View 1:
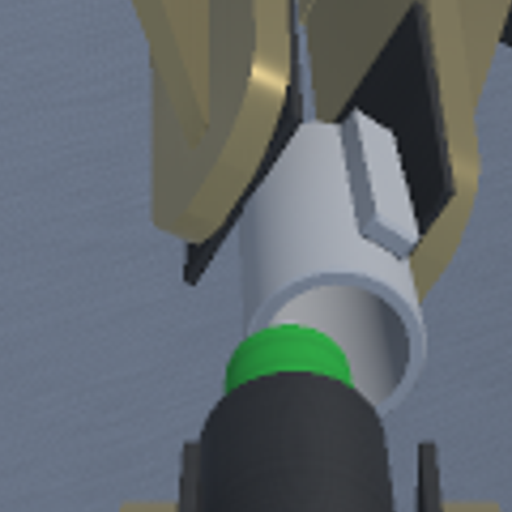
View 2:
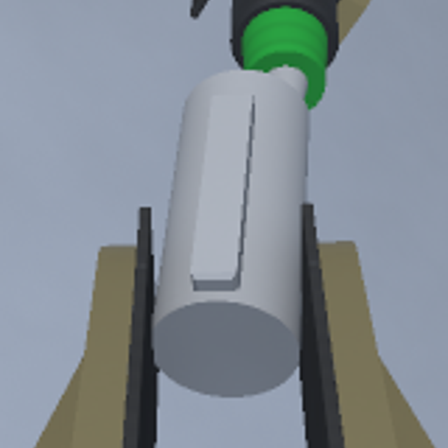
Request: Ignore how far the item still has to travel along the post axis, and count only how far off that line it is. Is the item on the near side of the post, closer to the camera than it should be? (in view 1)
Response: No

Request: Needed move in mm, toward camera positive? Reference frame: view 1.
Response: 2 mm

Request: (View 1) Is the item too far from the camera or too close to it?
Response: Too far from the camera, by 2 mm.

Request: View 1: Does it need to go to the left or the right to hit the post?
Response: left

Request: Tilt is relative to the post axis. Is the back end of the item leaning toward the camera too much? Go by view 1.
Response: No

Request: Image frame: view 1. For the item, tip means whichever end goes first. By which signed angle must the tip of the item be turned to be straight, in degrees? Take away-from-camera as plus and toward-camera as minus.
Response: +6°
